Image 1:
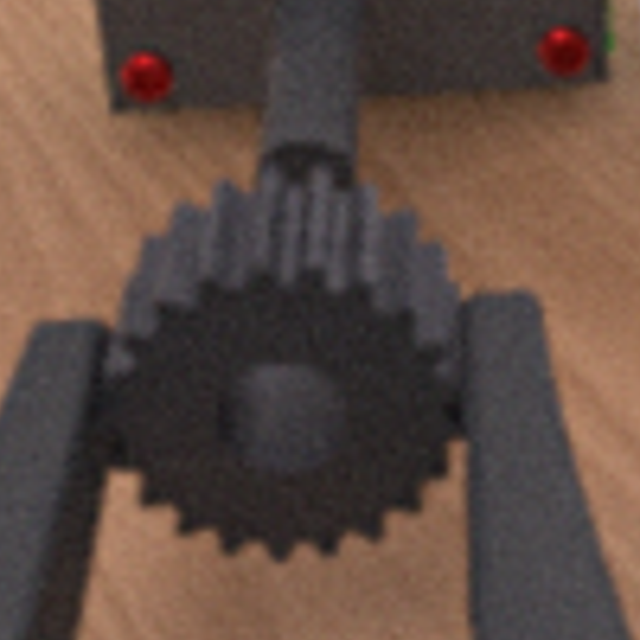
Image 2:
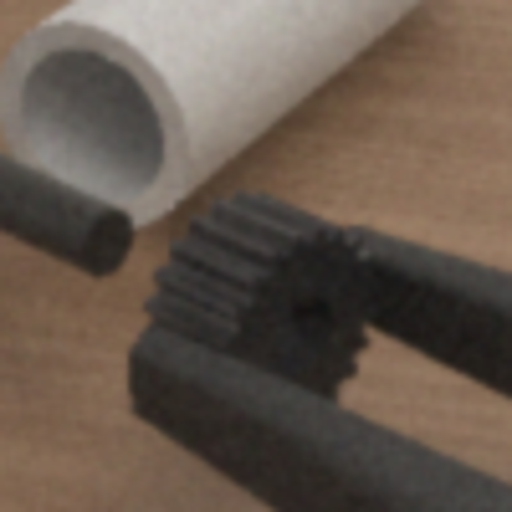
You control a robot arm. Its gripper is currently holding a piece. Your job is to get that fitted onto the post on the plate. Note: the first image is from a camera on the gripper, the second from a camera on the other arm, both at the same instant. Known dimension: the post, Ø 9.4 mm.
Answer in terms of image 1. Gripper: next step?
It's lined up and straight, so push it straight on.
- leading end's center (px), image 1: (292, 313)
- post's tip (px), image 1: (305, 184)
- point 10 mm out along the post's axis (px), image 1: (299, 245)
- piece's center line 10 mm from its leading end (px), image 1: (285, 389)
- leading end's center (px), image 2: (220, 297)
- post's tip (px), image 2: (108, 243)
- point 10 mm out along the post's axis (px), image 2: (163, 269)
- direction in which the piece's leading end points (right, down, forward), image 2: [-0.70, -0.29, 0.65]
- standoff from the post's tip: 20.0 mm
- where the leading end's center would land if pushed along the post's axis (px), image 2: (107, 243)
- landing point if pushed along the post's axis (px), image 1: (304, 184)
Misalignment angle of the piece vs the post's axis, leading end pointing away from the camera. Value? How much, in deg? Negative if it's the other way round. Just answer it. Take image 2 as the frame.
0
